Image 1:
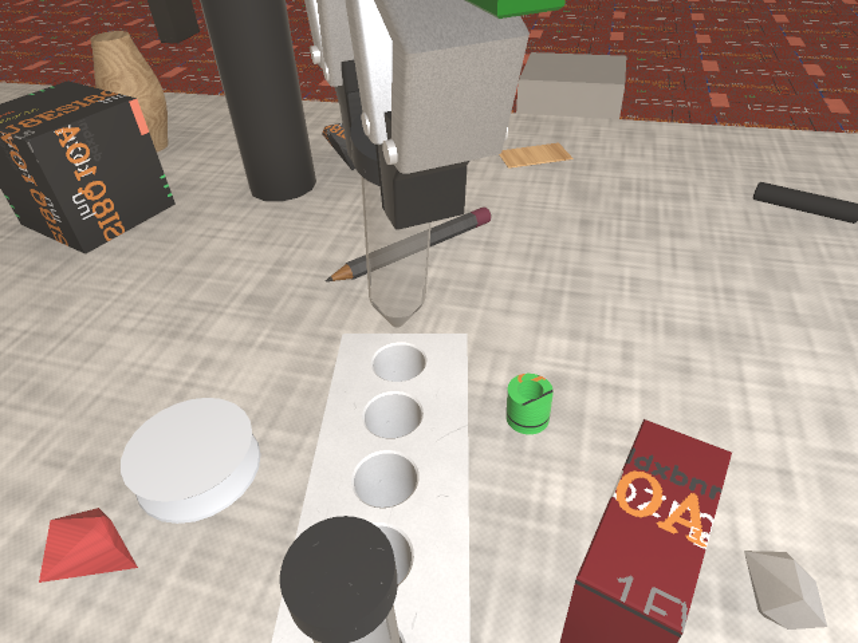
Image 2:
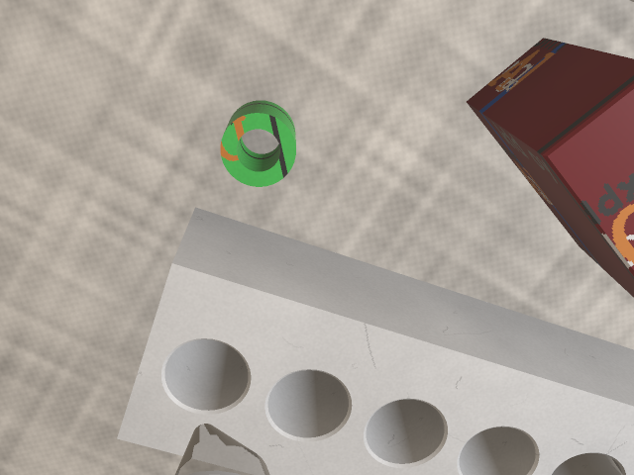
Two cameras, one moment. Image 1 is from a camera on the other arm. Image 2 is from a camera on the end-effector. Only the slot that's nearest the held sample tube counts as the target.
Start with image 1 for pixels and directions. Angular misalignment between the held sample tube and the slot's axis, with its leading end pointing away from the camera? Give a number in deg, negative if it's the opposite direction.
16

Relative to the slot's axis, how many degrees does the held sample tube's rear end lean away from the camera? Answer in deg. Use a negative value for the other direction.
-16

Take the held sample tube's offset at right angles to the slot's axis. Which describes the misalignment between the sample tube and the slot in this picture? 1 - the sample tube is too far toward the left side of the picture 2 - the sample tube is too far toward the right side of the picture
2

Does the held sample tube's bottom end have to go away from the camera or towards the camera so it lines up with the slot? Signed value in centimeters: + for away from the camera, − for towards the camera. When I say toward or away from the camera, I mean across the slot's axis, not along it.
0.21

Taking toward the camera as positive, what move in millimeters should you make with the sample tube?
-2.1 mm

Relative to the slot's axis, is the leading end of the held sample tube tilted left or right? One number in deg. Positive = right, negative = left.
-3

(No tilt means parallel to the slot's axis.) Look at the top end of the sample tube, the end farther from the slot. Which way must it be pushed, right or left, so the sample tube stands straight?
Left

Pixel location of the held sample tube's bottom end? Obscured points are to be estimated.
x=397, y=321

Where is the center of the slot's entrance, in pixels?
x=398, y=361

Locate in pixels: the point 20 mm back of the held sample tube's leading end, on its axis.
x=397, y=289

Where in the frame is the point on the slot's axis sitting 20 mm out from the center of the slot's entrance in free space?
x=394, y=322

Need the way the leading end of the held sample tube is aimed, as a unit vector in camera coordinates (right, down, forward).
[-0.05, 0.55, 0.83]

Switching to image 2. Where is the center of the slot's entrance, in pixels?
x=206, y=377

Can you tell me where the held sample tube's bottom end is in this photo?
x=204, y=433

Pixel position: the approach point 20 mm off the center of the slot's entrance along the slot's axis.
x=195, y=429

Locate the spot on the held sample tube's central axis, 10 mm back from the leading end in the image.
x=212, y=463

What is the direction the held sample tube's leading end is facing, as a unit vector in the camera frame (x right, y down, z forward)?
[-0.32, -0.34, 0.88]

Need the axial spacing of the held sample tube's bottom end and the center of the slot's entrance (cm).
2.20

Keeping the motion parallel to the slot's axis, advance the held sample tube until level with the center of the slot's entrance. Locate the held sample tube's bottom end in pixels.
x=215, y=375

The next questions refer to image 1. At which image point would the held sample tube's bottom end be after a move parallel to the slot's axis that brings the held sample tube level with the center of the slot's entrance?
x=401, y=364
